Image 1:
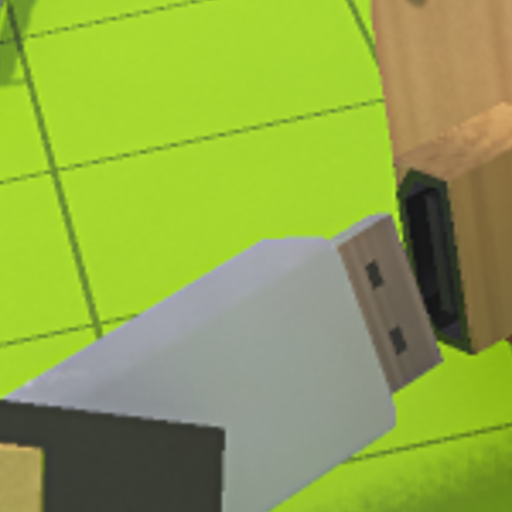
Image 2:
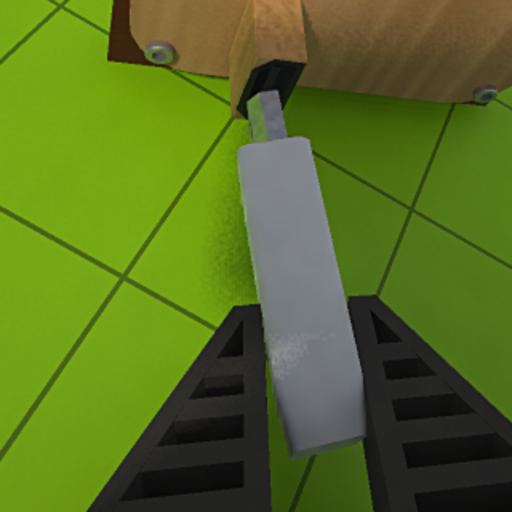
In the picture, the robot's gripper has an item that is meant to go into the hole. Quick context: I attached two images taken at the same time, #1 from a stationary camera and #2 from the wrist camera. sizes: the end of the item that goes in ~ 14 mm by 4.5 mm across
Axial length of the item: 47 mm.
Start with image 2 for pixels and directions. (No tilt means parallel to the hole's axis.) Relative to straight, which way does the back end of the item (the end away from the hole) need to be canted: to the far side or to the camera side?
Camera side
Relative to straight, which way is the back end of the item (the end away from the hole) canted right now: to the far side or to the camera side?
Far side
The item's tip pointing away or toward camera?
toward
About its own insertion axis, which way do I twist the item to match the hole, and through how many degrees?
Clockwise, through 15 degrees.
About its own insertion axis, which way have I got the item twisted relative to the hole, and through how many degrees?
Counterclockwise, through 15 degrees.
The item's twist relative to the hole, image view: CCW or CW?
CCW
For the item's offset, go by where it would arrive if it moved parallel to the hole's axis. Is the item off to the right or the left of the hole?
It's off to the left.
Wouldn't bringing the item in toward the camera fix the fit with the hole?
Yes
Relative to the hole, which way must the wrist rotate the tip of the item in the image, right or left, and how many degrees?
Right, 7 degrees
